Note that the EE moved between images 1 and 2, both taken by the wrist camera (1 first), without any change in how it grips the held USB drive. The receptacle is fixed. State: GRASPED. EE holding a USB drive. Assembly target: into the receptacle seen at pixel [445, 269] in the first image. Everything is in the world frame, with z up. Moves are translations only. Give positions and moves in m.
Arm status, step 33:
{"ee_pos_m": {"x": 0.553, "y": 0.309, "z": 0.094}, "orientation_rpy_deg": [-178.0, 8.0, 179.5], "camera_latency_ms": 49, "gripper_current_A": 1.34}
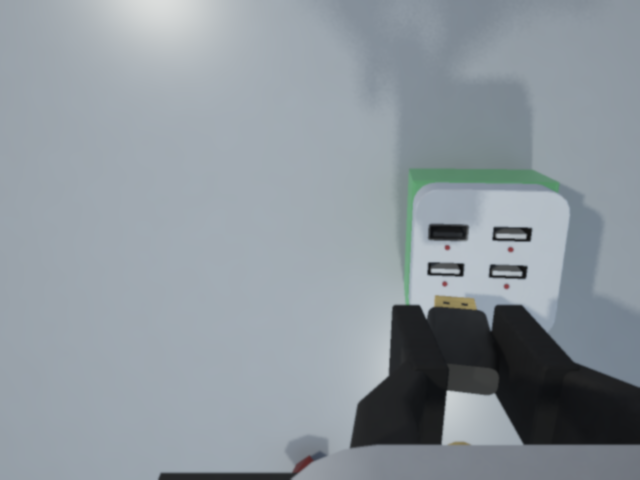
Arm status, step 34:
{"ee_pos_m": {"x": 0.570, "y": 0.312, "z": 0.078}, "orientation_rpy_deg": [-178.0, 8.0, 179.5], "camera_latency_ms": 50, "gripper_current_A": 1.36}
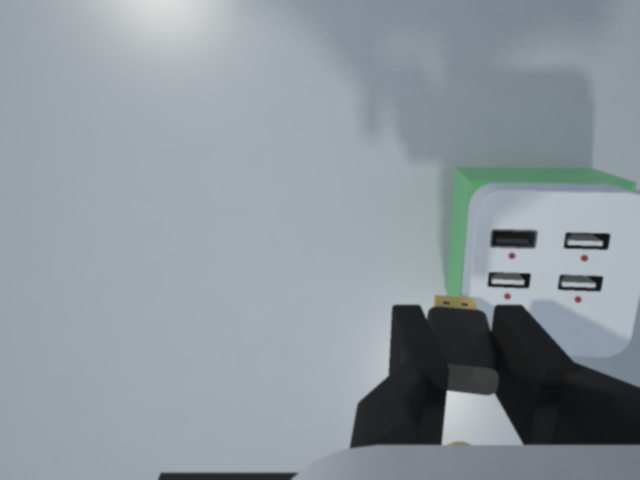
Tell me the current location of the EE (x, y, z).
{"x": 0.570, "y": 0.312, "z": 0.078}
